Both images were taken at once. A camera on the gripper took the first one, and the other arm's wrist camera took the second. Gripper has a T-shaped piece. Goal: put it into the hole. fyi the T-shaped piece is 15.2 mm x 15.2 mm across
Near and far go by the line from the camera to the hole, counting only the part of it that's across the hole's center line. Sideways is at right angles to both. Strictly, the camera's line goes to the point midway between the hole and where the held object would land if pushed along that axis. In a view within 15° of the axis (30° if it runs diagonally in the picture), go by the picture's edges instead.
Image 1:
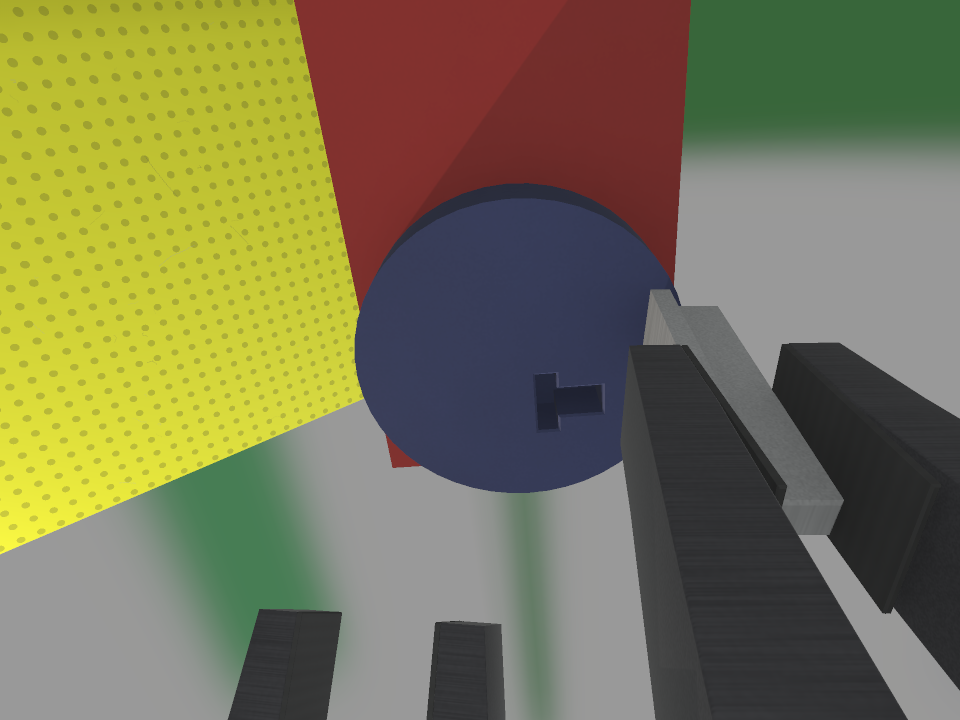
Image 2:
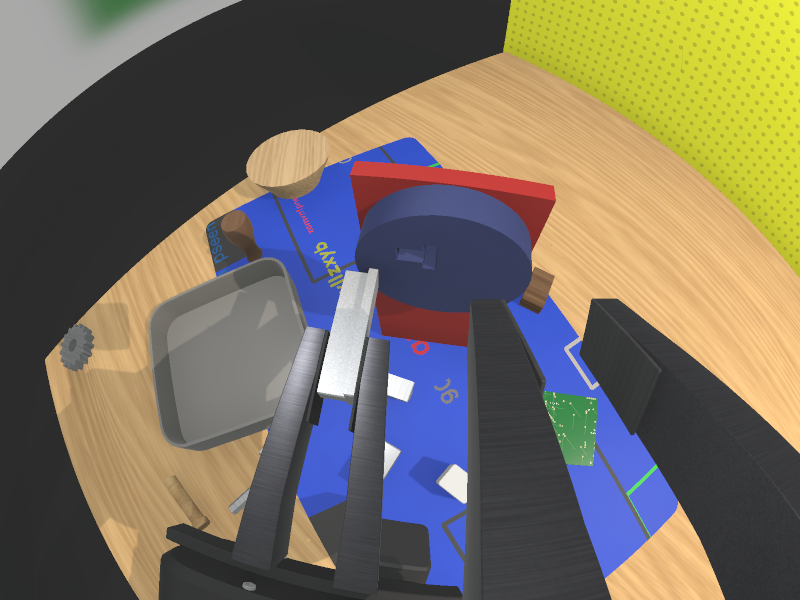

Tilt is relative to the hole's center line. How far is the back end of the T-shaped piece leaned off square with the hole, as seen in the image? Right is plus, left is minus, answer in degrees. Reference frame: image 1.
-3°

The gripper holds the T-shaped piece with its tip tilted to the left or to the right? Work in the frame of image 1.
The tip is tilted to the right.

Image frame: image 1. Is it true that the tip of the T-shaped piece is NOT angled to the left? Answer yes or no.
yes

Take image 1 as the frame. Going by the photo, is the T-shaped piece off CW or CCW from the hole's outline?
It's off 4° CW.

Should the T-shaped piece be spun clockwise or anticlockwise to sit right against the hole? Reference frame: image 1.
anticlockwise

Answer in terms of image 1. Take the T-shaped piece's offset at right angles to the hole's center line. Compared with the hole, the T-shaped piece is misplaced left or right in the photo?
Right

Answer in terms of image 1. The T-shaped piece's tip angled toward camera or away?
toward

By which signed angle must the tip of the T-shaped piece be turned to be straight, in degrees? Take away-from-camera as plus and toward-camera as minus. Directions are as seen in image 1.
+3°

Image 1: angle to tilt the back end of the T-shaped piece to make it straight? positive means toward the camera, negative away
+3°

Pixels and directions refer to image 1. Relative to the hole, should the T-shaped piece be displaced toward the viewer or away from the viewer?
Away from the viewer

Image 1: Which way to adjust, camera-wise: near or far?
Far.

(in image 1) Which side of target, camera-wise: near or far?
Near.
